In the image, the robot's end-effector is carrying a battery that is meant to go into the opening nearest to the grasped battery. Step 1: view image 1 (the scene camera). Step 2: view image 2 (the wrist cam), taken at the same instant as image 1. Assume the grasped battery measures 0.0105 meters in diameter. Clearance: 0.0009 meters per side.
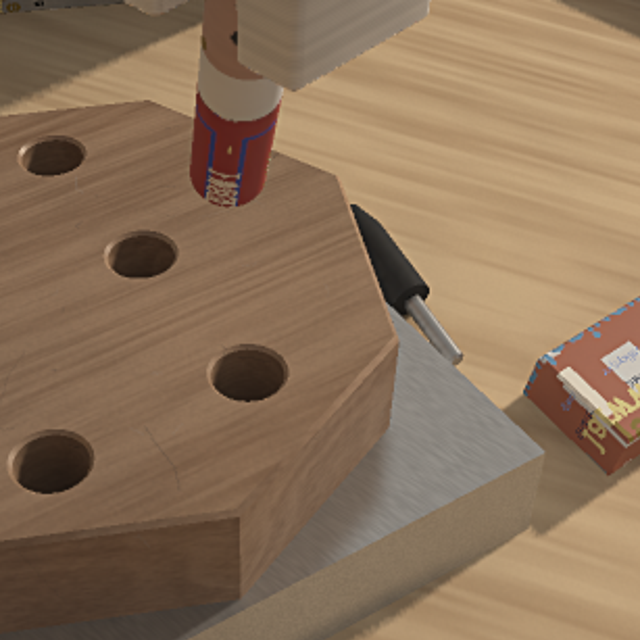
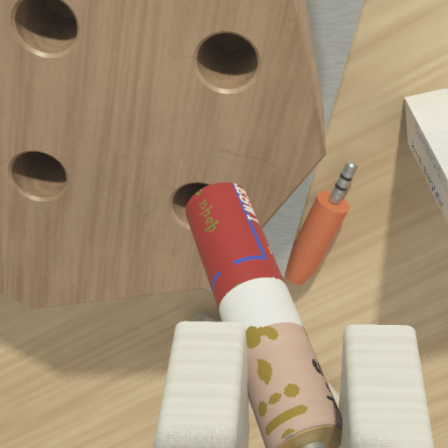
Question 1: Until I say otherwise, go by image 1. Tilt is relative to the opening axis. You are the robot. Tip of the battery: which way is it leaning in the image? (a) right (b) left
b

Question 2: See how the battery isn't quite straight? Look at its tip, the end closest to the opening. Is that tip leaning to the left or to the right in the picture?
Left

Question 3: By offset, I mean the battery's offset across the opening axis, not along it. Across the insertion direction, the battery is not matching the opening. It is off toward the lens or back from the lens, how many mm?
Toward the lens, 4.4 mm.

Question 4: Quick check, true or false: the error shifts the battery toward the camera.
True

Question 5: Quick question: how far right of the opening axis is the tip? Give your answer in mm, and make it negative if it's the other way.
-2.5

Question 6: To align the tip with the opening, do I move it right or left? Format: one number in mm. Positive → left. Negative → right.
-2.5

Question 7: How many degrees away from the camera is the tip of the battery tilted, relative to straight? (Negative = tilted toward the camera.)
22°
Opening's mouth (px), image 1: (247, 372)
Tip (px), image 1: (227, 174)
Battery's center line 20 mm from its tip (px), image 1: (240, 85)
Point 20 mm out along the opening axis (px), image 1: (246, 278)
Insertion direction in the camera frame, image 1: [0.02, 0.64, 0.77]
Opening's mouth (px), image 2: (226, 63)
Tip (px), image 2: (216, 204)
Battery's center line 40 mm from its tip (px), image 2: (299, 420)
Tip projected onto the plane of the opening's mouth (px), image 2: (234, 85)
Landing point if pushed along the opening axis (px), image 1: (232, 391)
